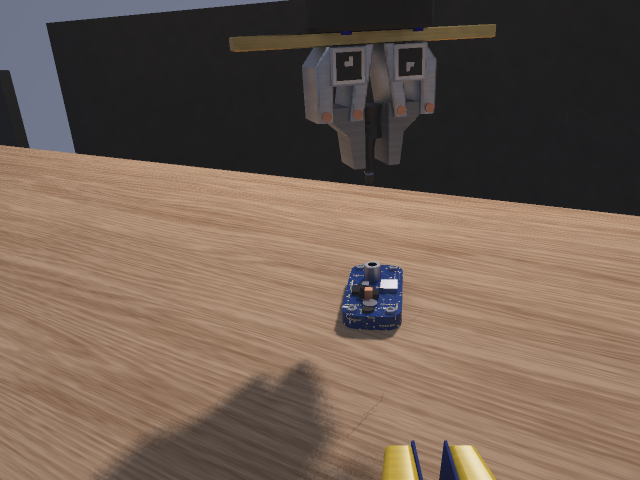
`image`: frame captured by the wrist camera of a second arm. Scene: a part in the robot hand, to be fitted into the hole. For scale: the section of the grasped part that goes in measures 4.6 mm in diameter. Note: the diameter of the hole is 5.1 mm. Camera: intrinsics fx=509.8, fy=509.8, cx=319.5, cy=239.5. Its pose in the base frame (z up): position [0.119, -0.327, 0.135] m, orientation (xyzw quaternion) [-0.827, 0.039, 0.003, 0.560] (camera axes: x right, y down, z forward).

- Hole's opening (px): (372, 264)
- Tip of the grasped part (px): (369, 183)
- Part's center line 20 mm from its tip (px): (368, 145)
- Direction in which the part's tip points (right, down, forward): [0.05, 0.93, 0.37]
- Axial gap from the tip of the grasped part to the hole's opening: 46.4 mm
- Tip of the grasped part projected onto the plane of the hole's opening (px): (370, 264)
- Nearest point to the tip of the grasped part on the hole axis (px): (371, 183)
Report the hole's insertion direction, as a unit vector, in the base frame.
[0.00, 0.00, -1.00]
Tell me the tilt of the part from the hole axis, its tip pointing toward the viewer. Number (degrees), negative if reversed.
0
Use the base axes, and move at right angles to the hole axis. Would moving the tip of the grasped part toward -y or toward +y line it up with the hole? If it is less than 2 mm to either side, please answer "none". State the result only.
none
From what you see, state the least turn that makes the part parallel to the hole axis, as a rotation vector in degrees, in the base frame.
[0, 0, 0]
